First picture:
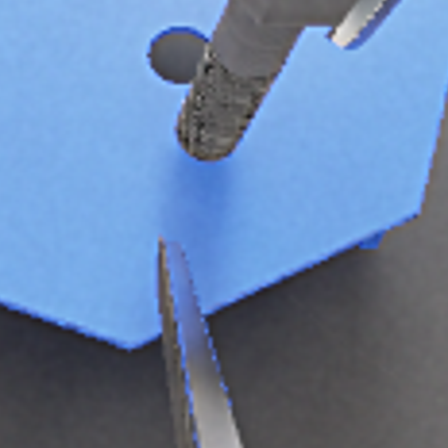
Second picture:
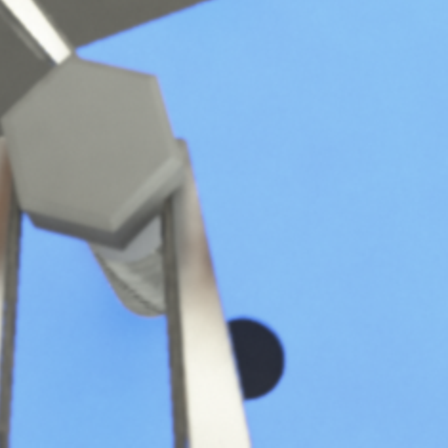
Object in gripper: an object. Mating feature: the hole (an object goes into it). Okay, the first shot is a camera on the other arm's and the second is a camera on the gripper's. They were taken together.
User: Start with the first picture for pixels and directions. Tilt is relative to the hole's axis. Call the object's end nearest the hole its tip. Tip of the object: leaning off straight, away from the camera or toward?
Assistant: Away

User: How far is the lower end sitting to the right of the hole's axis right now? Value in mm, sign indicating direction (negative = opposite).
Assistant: 5.4

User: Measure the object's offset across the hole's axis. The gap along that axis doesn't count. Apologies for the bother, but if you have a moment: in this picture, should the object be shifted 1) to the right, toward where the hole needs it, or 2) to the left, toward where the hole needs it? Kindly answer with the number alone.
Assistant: 2

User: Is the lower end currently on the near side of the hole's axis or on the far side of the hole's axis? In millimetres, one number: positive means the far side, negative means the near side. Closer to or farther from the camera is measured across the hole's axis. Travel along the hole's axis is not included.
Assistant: -13.8

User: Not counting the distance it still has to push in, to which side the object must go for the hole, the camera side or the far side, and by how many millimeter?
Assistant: To the far side, 13.8 mm.
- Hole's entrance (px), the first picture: [181, 55]
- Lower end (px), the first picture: [206, 132]
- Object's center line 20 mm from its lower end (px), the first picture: [234, 77]
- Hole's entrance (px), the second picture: [244, 357]
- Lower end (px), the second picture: [150, 280]
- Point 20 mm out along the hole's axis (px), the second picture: [259, 325]
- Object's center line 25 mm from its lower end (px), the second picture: [129, 230]
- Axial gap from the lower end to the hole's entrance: 2.3 mm
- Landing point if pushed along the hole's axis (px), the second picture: [150, 284]
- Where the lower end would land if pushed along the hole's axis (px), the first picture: [205, 139]
